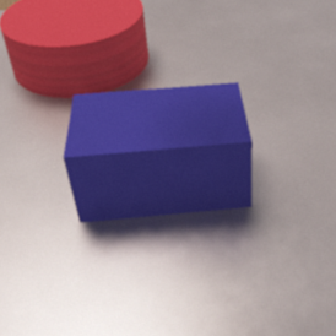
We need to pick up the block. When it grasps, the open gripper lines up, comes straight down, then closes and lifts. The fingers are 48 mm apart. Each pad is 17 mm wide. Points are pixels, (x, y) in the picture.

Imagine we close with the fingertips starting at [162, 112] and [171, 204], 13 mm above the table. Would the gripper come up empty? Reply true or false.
false
